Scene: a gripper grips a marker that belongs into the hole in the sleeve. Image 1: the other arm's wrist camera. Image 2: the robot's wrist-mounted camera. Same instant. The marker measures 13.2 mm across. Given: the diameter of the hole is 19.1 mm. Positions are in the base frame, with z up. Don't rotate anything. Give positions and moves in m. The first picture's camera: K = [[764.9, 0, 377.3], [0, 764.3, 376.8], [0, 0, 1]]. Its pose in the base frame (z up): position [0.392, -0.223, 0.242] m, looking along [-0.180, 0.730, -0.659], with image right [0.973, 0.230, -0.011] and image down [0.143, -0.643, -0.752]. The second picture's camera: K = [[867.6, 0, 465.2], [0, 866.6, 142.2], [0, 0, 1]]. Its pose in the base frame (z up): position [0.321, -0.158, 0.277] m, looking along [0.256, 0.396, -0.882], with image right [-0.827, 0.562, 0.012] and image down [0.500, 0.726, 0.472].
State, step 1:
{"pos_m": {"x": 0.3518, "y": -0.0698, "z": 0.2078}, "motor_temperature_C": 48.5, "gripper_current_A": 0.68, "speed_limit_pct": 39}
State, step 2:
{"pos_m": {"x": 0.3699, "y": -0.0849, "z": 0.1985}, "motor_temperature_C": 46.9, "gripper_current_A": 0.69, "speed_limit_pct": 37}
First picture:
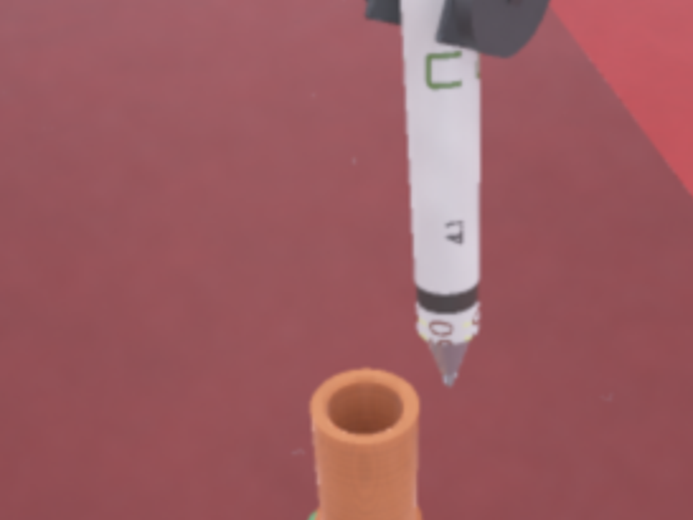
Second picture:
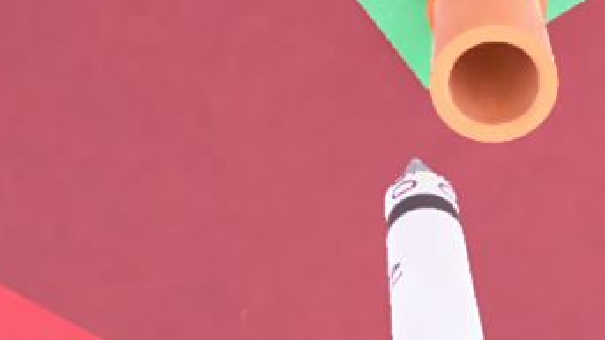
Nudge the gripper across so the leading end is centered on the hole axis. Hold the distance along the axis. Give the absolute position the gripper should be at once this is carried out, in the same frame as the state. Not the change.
{"x": 0.3497, "y": -0.0857, "z": 0.1985}
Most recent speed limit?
37%
